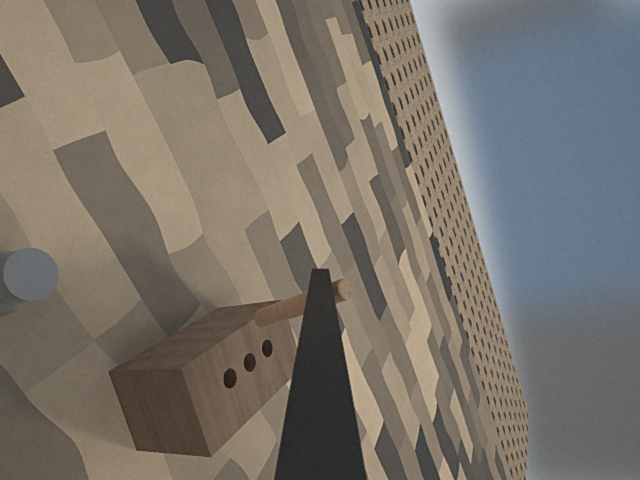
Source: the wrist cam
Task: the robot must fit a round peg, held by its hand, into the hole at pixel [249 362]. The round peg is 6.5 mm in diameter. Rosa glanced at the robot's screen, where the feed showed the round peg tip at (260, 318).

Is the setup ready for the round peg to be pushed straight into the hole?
Not yet. Swing the round peg's back end 9° toward the bottom of the picture and 10° away from the viewer, pivoting on its tip. Shift the round peg 14.7 mm toward the bottom of the picture and 8.0 mm away from the viewer. Then slide it straight in.
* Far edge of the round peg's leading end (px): (266, 318)
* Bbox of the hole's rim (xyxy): [243, 353, 255, 372]
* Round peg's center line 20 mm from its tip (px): (301, 304)
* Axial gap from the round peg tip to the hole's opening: 12.2 mm
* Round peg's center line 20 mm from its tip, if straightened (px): (309, 313)
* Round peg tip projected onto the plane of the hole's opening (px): (233, 321)
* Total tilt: 13°
